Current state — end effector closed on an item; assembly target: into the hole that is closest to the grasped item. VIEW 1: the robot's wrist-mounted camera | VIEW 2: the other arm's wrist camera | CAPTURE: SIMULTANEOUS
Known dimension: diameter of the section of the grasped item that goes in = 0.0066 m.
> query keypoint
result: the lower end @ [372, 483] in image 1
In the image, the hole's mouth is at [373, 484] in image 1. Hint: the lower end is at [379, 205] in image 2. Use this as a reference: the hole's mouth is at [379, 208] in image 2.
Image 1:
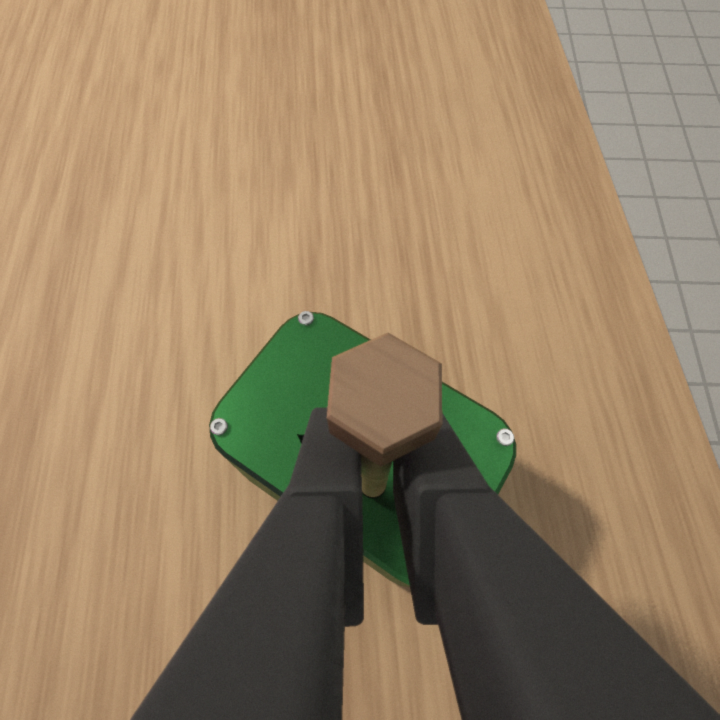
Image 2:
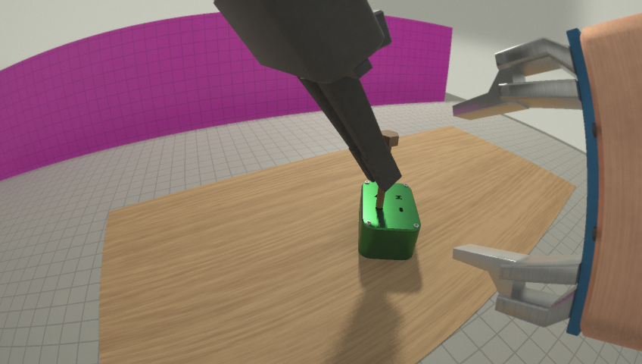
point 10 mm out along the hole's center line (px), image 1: [374, 477]
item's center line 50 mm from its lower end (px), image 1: [380, 425]
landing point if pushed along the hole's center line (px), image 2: [379, 208]
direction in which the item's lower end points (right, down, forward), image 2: [-0.01, 0.87, 0.50]
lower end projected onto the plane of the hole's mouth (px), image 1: [372, 485]
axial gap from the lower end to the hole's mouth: 2.5 mm

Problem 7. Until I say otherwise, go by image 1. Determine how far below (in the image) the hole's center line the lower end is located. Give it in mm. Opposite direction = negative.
+0.1

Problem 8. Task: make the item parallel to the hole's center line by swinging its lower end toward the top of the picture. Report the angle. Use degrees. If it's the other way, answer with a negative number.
0
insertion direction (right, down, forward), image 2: [-0.01, 0.87, 0.50]
